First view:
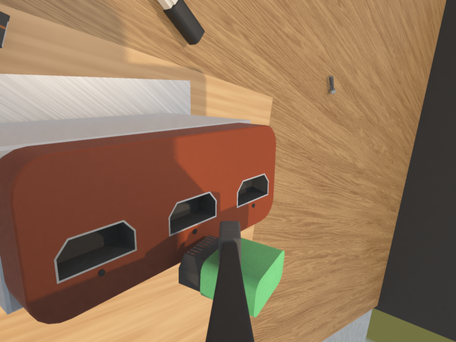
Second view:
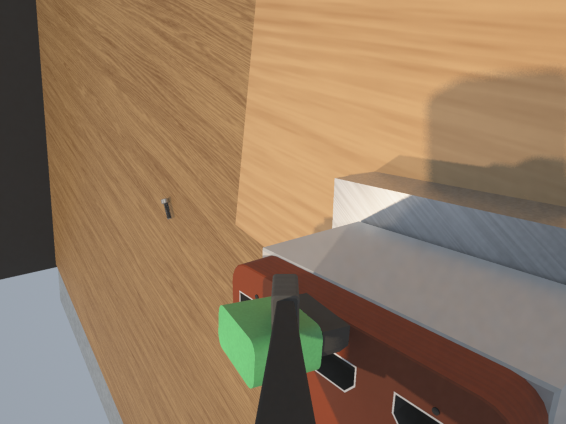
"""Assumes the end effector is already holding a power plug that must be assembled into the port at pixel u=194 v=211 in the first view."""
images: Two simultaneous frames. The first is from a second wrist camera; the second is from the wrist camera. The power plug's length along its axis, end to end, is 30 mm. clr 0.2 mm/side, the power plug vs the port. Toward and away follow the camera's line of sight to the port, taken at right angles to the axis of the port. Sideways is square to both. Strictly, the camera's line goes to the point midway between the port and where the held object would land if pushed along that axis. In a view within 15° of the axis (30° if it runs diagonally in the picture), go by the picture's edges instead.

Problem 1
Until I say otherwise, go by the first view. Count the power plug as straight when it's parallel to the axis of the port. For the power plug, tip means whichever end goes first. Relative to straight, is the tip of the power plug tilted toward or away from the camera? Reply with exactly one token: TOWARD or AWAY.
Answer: TOWARD
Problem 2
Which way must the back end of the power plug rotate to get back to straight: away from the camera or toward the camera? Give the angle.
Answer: Toward the camera, 11°
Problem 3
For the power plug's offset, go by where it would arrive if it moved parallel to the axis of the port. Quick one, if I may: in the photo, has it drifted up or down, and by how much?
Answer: Down, 14.7 mm
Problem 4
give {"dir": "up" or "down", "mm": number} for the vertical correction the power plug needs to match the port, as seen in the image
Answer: {"dir": "up", "mm": 14.7}
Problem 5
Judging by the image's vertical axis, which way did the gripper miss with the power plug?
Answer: Down
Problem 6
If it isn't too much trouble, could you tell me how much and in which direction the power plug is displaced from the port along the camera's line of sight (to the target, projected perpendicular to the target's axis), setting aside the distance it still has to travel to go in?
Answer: 7.8 mm away from the camera
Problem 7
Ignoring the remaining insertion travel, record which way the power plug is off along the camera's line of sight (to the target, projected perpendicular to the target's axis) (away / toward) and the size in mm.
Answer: Away, 7.8 mm
